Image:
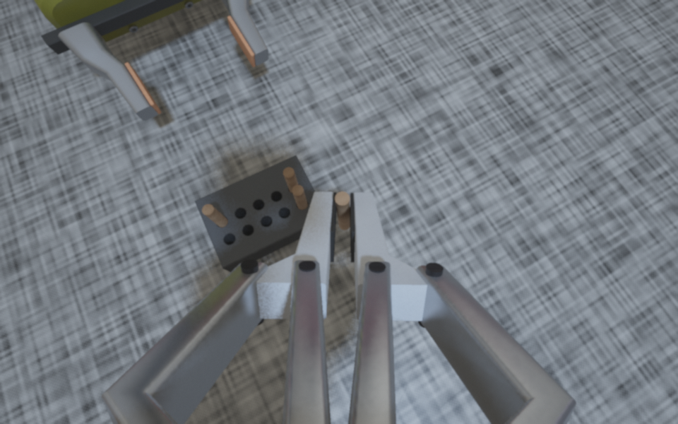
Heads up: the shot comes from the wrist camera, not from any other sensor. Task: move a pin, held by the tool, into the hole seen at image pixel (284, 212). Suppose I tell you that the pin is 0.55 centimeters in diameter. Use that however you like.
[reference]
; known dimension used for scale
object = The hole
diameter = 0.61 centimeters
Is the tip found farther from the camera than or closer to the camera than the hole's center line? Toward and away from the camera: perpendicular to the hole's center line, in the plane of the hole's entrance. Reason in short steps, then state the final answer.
Tip at (344, 224), hole at (284, 212)
Gap along the axis ≈ 22.7 mm
Pushed straight in, it lands at (344, 236)
Its miss has a component of 38.2 px closer to the camera
Scale that way ≈ 1.81 px/mm
Offset = 38.2 / 1.81 = 21.1 mm
=> Closer

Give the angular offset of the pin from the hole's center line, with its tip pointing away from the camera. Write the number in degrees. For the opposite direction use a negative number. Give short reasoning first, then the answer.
If it were straight, the pin would be seen about 15° from end-on
It's seen about 16° from end-on
Its back end leans 16 - 15 = 1° farther from the camera, so its tip points closer to the camera
=> -1

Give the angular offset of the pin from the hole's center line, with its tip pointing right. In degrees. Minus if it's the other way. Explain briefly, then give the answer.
Tip at (344, 224)
30 mm back along its center line: (342, 203)
If it were straight, that would be at (345, 203)
The difference has a component of 2.2 px left
At about 2.58 px/mm, that's 2.2 / 2.58 = 0.9 mm
Its back end leans asin(0.9 / 30) = 2° that way, so its tip points right
=> 2
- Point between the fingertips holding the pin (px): (343, 205)
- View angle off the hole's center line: 19°
